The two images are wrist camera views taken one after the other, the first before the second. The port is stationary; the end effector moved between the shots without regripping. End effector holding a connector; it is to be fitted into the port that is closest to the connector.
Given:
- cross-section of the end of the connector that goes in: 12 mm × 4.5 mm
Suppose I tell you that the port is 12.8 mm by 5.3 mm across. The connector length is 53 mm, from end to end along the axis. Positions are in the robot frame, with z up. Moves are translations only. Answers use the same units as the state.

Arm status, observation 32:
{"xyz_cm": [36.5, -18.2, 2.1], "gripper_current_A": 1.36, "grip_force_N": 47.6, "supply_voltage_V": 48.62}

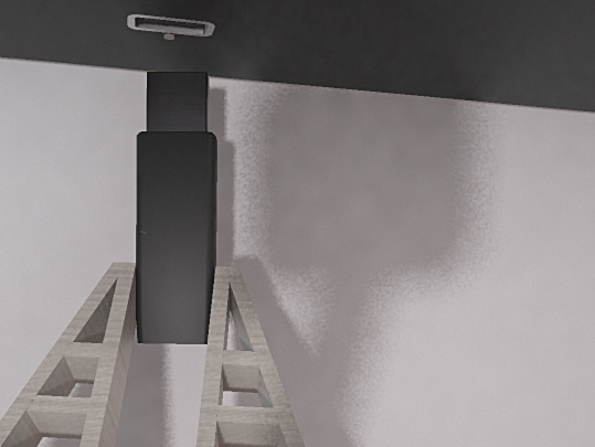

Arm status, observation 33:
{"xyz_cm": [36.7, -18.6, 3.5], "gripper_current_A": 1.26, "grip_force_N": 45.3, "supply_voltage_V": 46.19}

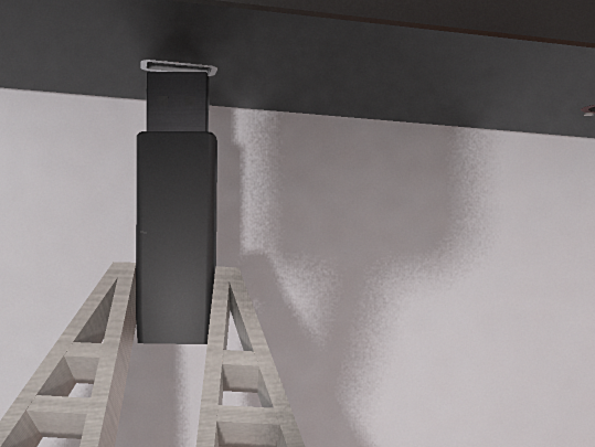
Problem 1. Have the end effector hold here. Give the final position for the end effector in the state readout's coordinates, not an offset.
[36.7, -18.6, 3.5]
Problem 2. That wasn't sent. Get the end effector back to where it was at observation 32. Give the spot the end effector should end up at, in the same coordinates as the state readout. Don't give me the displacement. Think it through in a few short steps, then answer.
Now at [36.7, -18.6, 3.5]
Move by [-0.2, 0.4, -1.4]
x: 36.7 - 0.2 = 36.5
y: -18.6 + 0.4 = -18.2
z: 3.5 - 1.4 = 2.1
Answer: [36.5, -18.2, 2.1]
